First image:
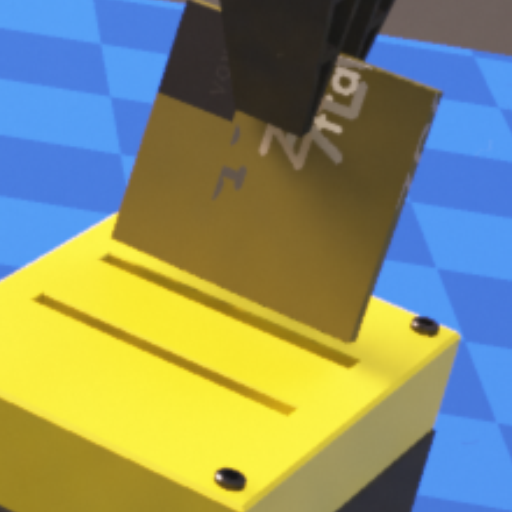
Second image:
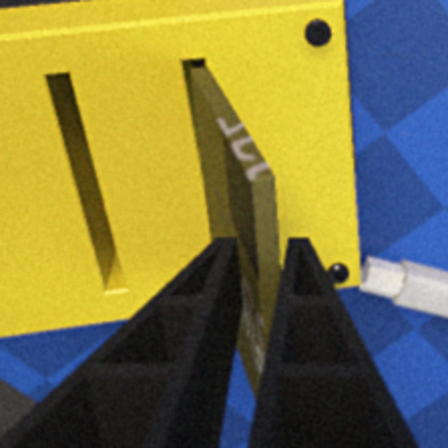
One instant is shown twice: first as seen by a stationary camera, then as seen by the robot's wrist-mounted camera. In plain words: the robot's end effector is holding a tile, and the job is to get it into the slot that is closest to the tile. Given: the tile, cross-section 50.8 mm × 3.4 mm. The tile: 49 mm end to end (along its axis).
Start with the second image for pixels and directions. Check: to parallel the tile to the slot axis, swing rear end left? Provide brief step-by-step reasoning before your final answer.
Leading end at (212, 185)
30 mm back along its center line: (245, 261)
If it were straight, that would be at (209, 269)
The difference has a component of 35.4 px right
At about 5.94 px/mm, that's 35.4 / 5.94 = 6.0 mm
Its rear end leans asin(6.0 / 30) = 12° that way, so its leading end points left
So: yes
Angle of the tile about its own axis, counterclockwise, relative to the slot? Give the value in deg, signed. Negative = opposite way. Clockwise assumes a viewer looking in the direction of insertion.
-3
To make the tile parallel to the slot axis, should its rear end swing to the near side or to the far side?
far side
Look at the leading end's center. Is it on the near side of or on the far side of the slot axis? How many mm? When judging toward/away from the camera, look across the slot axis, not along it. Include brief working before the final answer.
The second image: leading end at (212, 185), slot at (213, 176)
The first image: leading end at (229, 289), slot at (226, 308)
Let g be the gap along the axis, d the offset away from the second image's camera, and s the offset to the right in the second image
s ≈ -0.2 mm
In the second image it looks 1.8 mm out along the axis: 0.47 g + 0.88 d = 1.8
In the first image it looks 3.7 mm out along the axis: 0.9 g - 0.22 d + 0.38 s = 3.7
Solving: g = 4.2 mm, d = -0.2 mm
So: near side, 0.2 mm
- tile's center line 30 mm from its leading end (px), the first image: (279, 140)
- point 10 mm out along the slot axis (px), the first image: (238, 262)
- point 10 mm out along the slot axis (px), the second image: (212, 200)
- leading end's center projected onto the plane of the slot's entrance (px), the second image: (212, 175)
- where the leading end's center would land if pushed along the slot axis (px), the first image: (224, 308)
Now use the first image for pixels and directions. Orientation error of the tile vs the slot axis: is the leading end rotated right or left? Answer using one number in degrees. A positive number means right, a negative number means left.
-4
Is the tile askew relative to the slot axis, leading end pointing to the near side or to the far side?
near side
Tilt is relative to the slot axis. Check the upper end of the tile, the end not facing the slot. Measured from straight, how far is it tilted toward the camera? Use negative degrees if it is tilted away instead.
-11°
